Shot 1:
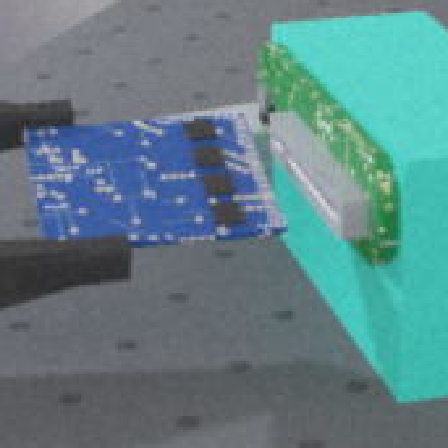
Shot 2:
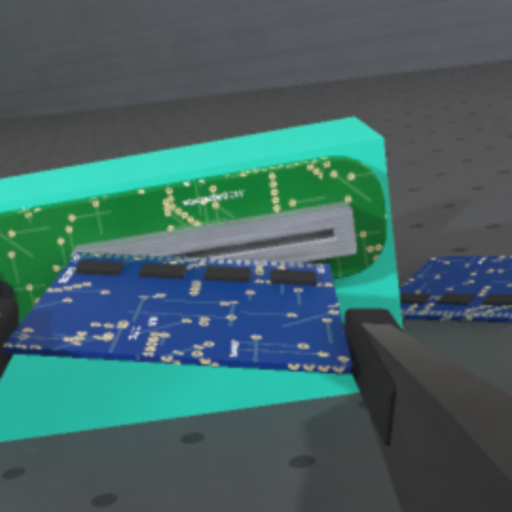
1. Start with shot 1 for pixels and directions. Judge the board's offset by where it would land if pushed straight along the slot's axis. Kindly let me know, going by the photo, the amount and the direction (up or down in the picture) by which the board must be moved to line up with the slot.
Down, 2 mm

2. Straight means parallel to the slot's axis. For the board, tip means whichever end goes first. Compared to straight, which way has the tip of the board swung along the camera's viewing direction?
Toward the camera

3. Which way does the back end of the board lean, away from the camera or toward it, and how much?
Away from the camera, 3 degrees.

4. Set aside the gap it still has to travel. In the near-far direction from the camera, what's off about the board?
It's too far from the camera.

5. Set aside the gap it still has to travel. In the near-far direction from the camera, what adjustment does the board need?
Move it nearer the camera.

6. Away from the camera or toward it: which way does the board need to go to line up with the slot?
toward
